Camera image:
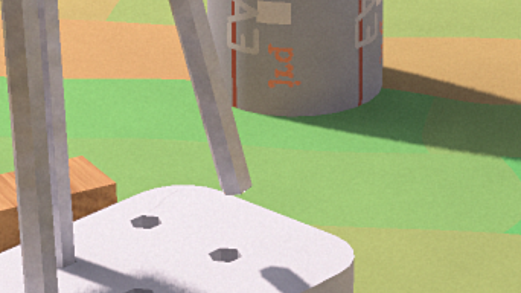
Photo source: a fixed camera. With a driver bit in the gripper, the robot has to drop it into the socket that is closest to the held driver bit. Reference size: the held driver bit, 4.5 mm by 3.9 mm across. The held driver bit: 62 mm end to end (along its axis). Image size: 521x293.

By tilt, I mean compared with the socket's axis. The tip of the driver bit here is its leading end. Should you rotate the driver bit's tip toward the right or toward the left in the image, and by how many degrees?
Toward the left, 12°
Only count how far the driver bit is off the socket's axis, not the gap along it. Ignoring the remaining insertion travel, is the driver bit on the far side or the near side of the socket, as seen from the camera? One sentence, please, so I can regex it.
It is on the near side.
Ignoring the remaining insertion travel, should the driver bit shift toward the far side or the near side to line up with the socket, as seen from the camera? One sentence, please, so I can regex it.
It should shift toward the far side.
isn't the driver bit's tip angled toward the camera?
no
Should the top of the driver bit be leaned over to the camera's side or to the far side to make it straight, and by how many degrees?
To the far side, 5 degrees.
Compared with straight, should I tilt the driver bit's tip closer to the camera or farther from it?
Closer to the camera.
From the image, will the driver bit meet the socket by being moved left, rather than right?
Yes
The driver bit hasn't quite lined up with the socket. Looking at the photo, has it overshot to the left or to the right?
It has overshot to the right.
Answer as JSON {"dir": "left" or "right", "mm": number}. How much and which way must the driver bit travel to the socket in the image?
{"dir": "left", "mm": 1.8}
